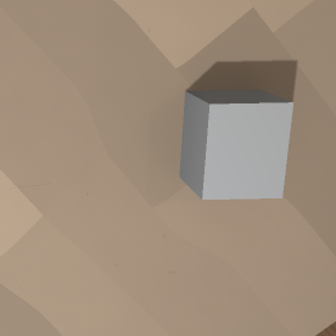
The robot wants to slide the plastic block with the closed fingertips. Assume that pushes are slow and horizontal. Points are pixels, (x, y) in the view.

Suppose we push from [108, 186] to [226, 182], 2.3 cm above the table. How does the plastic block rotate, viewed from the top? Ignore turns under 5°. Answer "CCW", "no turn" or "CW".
CCW
